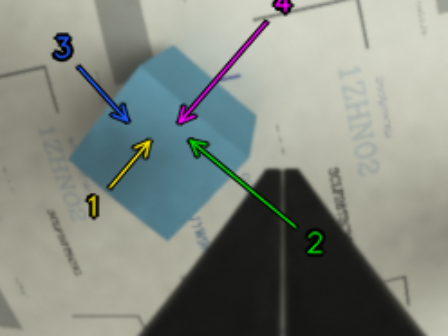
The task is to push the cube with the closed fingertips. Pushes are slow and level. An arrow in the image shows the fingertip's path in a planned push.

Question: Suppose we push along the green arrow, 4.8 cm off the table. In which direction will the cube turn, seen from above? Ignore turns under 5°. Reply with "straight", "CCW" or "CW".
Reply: CCW
